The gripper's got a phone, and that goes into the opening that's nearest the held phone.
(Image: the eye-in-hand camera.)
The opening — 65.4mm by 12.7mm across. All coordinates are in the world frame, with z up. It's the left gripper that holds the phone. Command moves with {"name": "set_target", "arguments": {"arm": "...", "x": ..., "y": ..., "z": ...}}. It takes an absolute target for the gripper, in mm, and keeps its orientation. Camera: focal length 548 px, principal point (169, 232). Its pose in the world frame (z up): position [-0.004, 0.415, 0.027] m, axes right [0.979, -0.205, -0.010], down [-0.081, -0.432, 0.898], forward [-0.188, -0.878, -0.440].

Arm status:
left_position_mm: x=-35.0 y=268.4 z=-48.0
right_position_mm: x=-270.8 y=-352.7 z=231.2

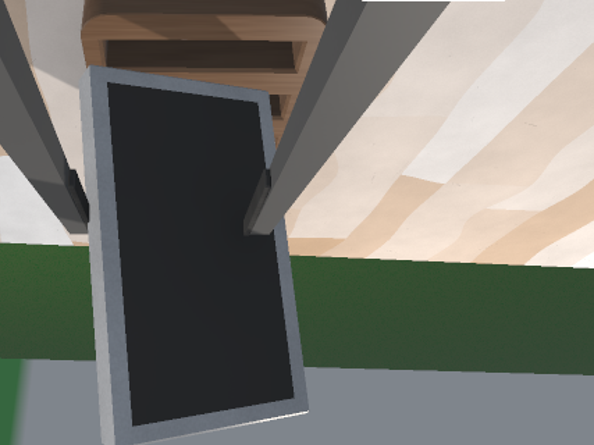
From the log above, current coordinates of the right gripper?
x=-270.8 y=-352.7 z=231.2
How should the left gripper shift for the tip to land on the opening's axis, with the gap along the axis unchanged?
{"name": "set_target", "arguments": {"arm": "left", "x": -28.4, "y": 262.7, "z": -48.0}}
